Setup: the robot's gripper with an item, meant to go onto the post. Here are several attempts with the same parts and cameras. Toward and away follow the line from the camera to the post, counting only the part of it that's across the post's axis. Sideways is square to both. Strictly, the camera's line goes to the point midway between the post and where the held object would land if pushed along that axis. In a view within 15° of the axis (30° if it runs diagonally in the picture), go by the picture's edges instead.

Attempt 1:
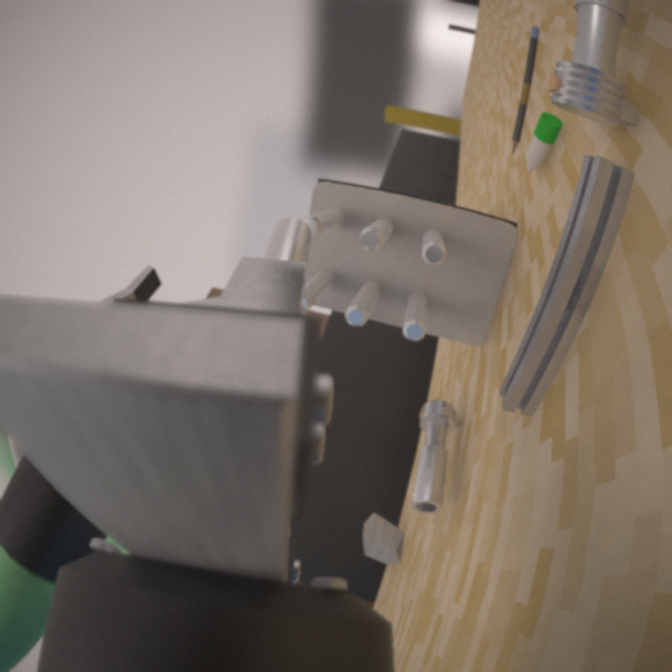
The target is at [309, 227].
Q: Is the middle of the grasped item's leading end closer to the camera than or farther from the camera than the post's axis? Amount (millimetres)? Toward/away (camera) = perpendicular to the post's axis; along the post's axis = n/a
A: Farther, 2 mm
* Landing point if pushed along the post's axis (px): [307, 230]

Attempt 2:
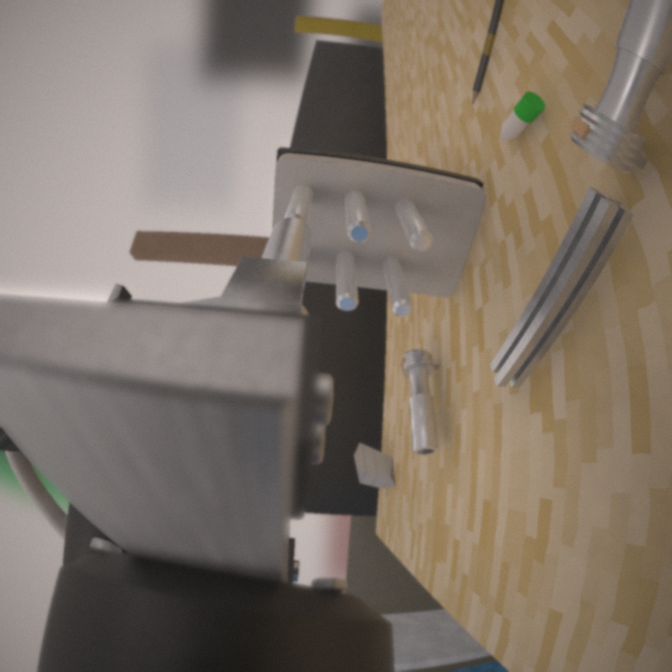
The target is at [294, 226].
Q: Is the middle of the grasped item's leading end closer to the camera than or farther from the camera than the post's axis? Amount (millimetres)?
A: 0 mm
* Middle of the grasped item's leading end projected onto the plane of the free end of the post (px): [294, 226]

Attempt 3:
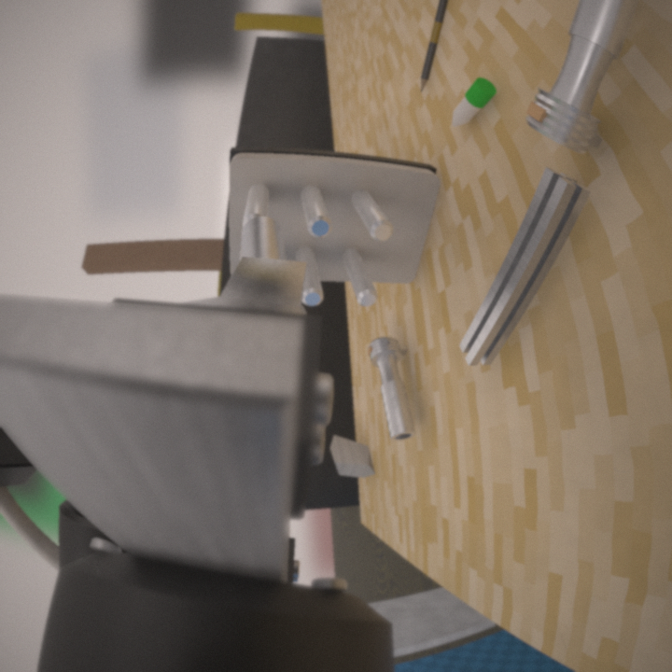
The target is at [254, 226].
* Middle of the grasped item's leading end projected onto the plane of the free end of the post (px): [262, 225]

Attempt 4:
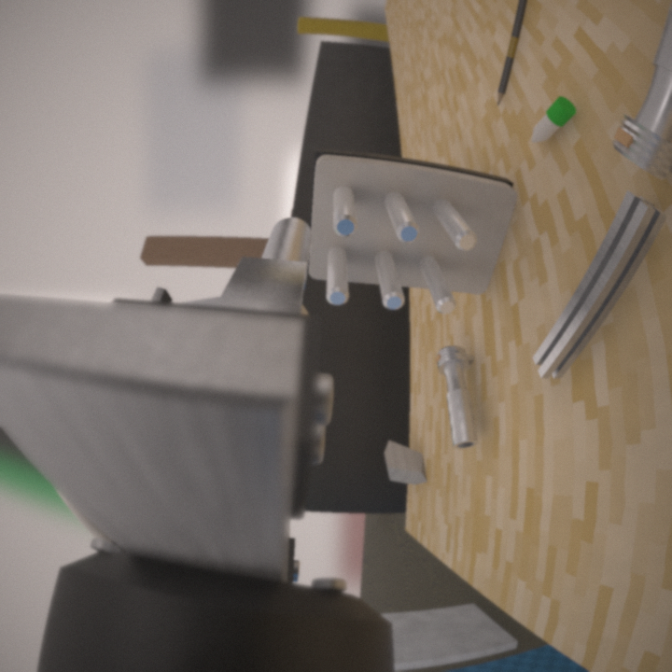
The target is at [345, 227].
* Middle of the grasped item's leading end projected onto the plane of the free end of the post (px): [294, 224]

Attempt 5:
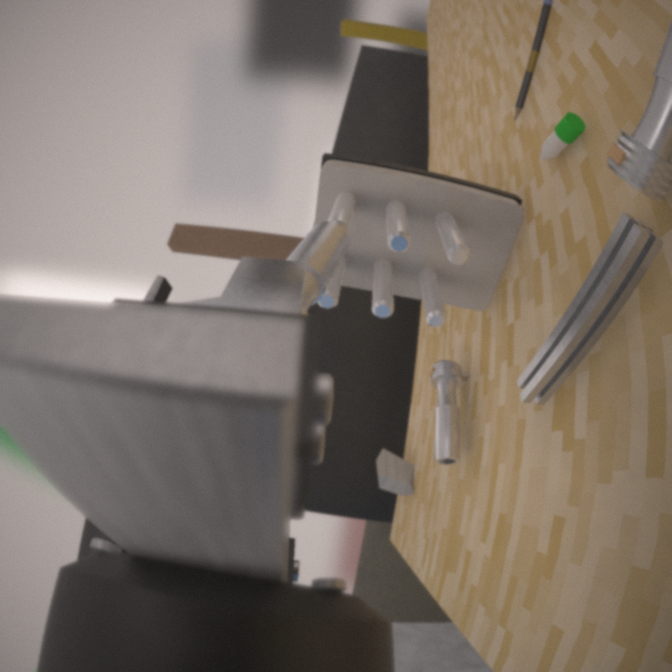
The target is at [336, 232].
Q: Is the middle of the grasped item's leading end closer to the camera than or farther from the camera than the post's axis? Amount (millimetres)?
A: Closer, 3 mm
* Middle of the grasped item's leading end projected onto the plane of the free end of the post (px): [333, 225]

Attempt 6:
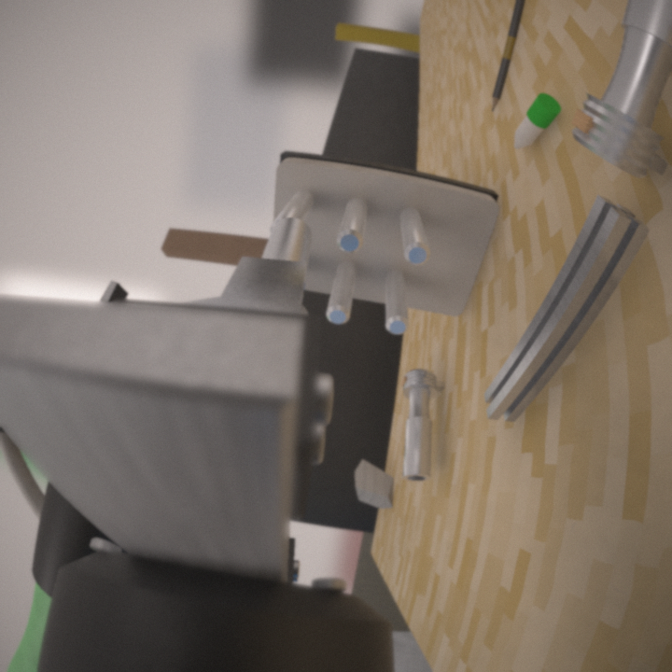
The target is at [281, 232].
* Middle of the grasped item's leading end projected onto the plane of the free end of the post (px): [293, 233]

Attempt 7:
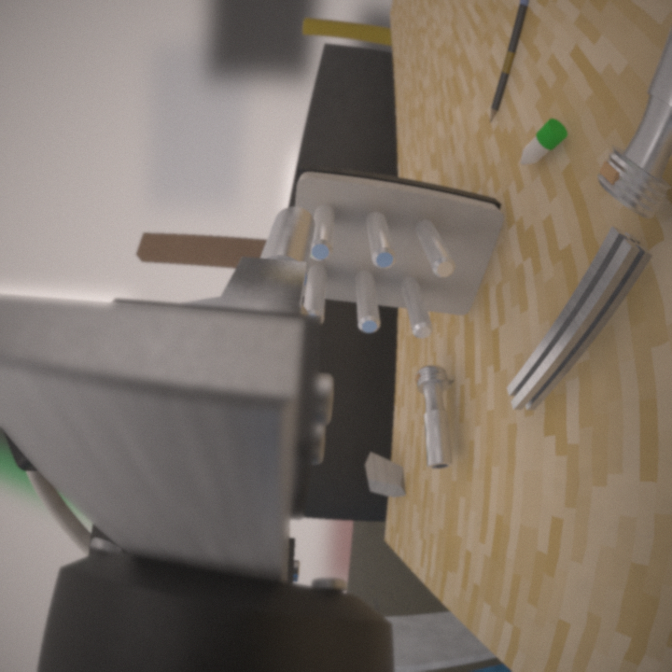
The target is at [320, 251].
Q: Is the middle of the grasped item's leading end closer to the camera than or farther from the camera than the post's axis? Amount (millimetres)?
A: Closer, 16 mm
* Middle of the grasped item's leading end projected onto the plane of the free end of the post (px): [296, 219]

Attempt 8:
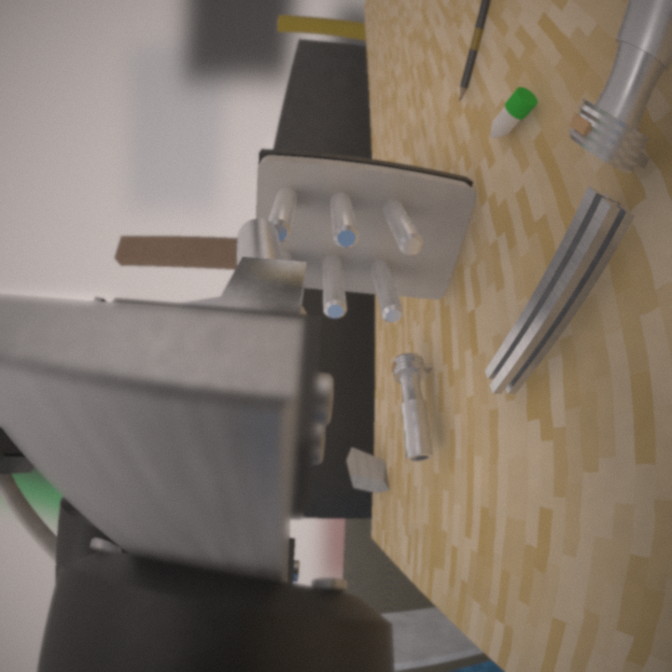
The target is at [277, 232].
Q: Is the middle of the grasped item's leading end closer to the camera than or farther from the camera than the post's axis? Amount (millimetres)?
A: Farther, 4 mm
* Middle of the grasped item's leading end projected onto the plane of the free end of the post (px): [258, 233]
